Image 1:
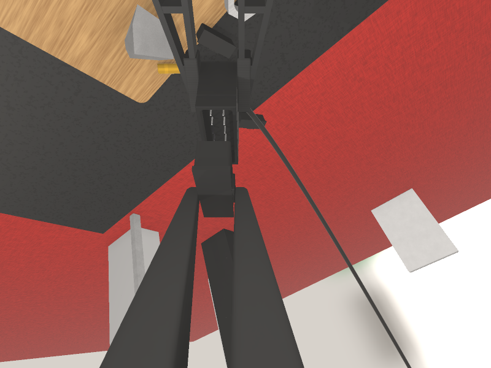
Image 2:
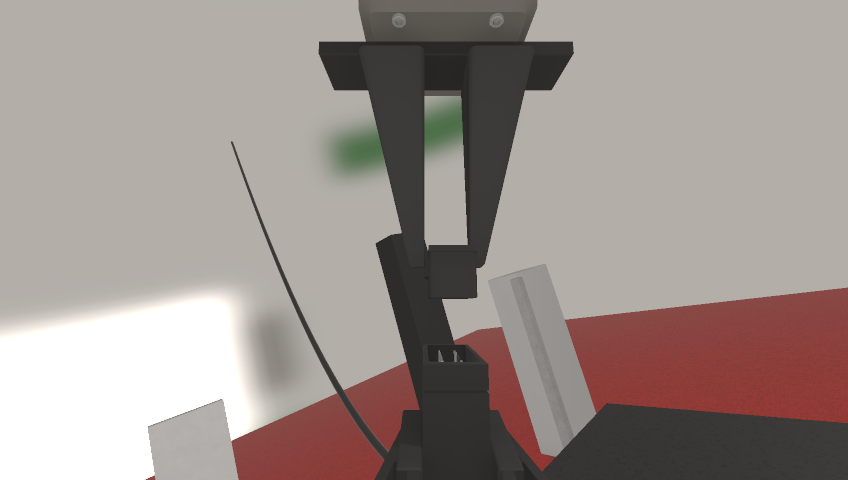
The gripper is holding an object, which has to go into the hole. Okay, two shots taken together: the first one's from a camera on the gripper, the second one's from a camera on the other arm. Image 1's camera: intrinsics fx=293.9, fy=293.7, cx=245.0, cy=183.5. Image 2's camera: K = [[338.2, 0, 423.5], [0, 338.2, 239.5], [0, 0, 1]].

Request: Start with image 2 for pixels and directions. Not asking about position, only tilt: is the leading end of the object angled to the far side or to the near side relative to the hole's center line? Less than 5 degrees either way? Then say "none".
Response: none
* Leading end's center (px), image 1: [217, 168]
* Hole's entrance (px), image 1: [219, 139]
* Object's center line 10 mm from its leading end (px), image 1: [216, 185]
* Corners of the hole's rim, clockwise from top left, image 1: [199, 109], [232, 109], [235, 163], [208, 163]
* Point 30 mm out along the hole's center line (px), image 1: [215, 189]
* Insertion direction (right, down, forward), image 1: [0.00, -0.84, 0.55]
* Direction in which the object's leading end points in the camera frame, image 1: [0.00, -0.84, 0.55]
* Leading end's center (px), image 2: [449, 298]
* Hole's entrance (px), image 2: [449, 351]
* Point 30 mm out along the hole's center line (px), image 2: [448, 265]
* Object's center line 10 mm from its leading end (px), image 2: [448, 270]
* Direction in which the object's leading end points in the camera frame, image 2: [0.00, 0.98, -0.18]
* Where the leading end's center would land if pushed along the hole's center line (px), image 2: [449, 351]
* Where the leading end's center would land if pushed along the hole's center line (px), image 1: [219, 139]
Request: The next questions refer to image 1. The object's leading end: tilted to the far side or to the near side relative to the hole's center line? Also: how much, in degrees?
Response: 0.0 degrees
